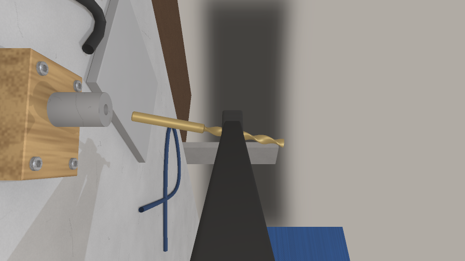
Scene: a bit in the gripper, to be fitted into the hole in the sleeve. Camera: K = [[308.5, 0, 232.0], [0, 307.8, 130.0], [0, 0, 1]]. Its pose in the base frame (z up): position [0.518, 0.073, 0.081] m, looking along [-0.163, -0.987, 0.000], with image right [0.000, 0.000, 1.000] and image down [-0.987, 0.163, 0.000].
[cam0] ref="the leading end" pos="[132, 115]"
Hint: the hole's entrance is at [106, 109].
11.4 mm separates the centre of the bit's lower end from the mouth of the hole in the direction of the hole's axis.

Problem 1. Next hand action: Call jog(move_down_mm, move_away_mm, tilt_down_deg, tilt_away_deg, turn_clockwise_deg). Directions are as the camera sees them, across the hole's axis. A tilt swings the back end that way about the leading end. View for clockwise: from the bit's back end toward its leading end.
jog(-2.5, 3.4, -11, -11, 0)
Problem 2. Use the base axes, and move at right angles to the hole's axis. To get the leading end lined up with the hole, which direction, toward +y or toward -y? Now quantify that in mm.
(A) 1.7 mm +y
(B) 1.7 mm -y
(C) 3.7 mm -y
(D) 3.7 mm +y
C
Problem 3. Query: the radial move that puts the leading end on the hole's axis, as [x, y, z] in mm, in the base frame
[2.1, -3.7, 0.0]
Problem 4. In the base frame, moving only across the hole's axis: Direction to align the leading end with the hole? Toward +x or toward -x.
+x
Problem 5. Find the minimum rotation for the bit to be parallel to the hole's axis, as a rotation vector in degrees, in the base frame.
[-10, 12, 0]
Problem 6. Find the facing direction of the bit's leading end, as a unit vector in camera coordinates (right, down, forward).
[-0.96, -0.18, -0.20]
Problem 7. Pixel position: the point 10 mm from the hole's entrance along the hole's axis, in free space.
[131, 109]
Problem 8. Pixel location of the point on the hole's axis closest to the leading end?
[134, 109]
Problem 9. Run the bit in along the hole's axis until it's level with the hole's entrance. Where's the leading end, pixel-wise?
[102, 115]
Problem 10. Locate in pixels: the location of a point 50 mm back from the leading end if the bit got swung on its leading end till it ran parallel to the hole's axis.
[261, 115]
